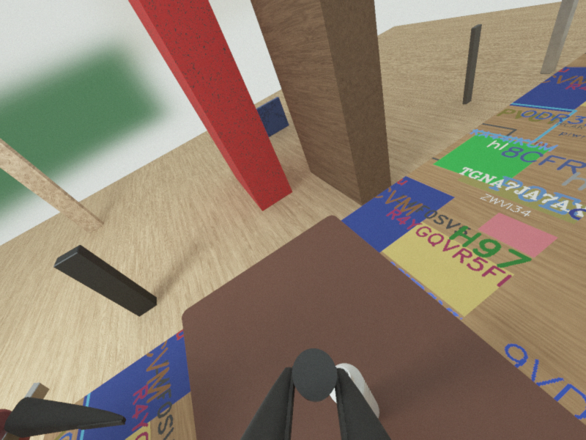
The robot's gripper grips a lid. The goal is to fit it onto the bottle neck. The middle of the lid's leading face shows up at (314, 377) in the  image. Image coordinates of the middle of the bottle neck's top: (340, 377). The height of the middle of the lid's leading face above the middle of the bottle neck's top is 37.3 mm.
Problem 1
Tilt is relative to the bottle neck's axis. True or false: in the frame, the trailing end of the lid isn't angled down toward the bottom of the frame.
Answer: False
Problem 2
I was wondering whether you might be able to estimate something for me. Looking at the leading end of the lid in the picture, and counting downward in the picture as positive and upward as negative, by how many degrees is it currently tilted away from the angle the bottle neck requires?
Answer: -9°
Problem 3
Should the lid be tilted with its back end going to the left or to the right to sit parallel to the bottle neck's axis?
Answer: left
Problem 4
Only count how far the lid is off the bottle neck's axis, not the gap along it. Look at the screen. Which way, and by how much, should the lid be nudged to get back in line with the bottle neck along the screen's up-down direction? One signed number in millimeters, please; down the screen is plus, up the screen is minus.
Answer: -8.4 mm
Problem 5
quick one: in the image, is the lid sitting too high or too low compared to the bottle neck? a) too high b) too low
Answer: b
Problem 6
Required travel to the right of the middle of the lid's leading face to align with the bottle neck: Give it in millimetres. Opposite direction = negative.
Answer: +4.5
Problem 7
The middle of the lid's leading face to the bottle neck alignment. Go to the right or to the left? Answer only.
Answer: right
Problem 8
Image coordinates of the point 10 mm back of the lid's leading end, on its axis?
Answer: (314, 375)
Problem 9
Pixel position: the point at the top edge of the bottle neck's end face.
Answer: (338, 365)
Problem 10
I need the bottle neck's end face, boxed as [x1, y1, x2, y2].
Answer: [329, 365, 351, 390]
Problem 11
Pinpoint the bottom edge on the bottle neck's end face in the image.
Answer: (341, 390)
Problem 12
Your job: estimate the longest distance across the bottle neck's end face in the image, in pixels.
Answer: 25 px
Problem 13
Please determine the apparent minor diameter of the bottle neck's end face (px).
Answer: 21 px
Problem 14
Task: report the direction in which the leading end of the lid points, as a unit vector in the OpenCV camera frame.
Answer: [0.07, 0.61, 0.79]
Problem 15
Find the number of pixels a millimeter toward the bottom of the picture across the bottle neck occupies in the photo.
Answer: 2.1
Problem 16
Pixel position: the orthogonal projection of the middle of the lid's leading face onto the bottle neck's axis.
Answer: (323, 355)
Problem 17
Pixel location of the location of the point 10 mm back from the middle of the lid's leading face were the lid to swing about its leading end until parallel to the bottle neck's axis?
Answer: (307, 371)
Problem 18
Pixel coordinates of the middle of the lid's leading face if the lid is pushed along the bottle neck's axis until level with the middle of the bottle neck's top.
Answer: (334, 396)
